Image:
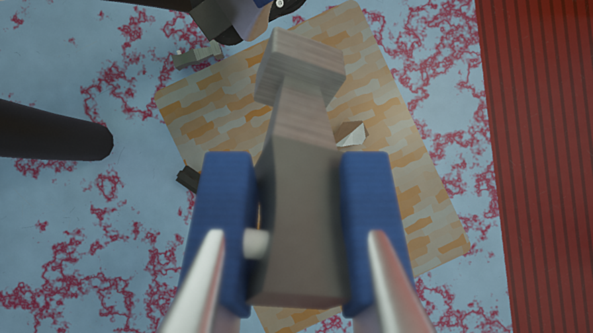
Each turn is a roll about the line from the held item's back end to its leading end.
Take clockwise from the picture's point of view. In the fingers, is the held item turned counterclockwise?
no

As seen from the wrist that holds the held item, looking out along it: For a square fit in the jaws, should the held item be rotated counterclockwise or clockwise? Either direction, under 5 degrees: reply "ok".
counterclockwise

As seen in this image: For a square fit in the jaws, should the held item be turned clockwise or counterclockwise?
counterclockwise

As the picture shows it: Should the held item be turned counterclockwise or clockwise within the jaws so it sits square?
counterclockwise
